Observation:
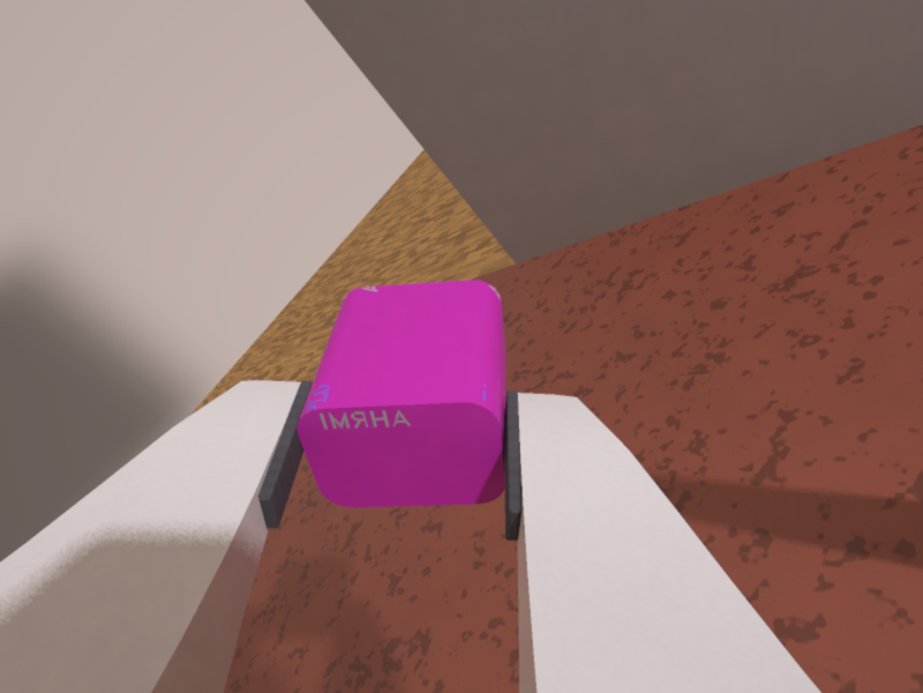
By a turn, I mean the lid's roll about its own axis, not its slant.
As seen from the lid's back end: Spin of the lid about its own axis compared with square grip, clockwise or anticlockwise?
anticlockwise

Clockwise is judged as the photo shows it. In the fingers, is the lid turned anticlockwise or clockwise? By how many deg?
anticlockwise, 8°

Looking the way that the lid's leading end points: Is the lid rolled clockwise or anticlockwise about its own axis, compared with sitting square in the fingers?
anticlockwise
